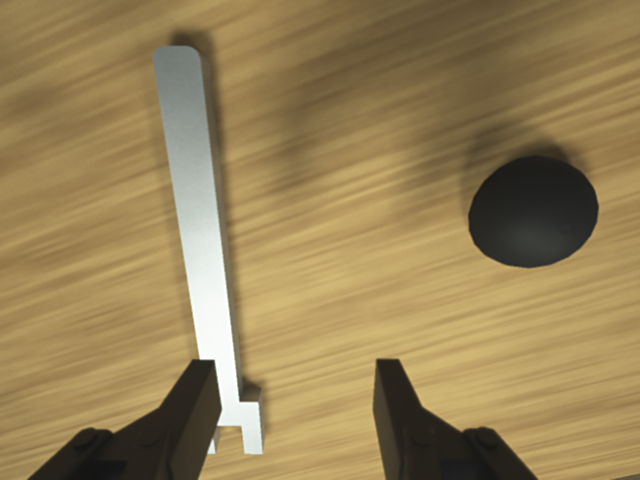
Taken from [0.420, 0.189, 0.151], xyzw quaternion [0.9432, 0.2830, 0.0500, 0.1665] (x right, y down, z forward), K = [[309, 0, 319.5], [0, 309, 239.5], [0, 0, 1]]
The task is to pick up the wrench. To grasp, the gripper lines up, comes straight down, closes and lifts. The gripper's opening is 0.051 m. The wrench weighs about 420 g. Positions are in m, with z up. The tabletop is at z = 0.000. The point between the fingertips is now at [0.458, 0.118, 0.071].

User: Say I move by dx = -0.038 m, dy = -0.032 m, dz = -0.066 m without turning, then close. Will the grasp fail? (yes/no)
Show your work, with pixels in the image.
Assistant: Open fingertips: [166, 297] and [262, 297]
Their height above the table: 0.006 m
Way in: clear.
The fingers overlap it by 0.006 m from their tips.
Width at the pads: 0.018 m
Once gripped, the pads press on it head-on.
Weight: about 420 g
Center of mass: [214, 310], 0.009 m horizontally from the middle of where it's gripped
The pads can hold that.
Answer: no

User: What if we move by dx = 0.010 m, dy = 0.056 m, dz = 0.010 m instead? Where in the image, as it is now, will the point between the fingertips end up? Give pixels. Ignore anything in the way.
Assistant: [441, 289]

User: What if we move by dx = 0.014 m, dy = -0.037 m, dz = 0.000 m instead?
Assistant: [274, 466]

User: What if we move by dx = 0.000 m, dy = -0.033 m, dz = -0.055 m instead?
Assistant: [270, 344]

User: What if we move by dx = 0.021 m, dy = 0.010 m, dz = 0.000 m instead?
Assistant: [365, 392]

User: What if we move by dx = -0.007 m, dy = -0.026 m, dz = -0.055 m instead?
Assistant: [265, 328]
